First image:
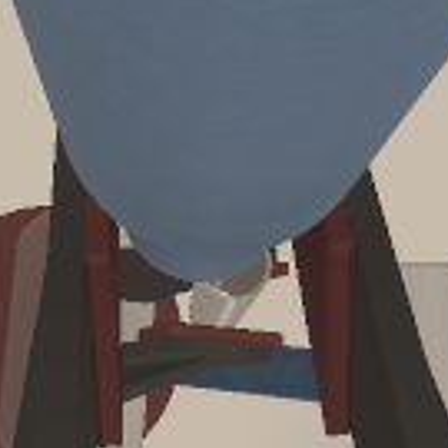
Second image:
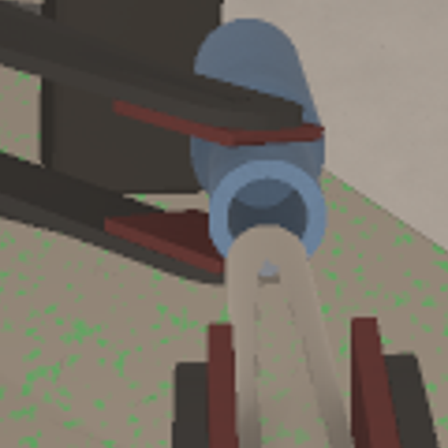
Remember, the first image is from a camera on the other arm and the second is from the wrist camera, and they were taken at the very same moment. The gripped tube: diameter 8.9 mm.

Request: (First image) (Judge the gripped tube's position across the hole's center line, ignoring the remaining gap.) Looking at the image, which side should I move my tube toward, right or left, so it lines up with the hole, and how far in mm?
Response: Left, 4.9 mm
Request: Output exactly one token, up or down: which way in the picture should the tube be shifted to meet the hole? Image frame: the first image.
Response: up
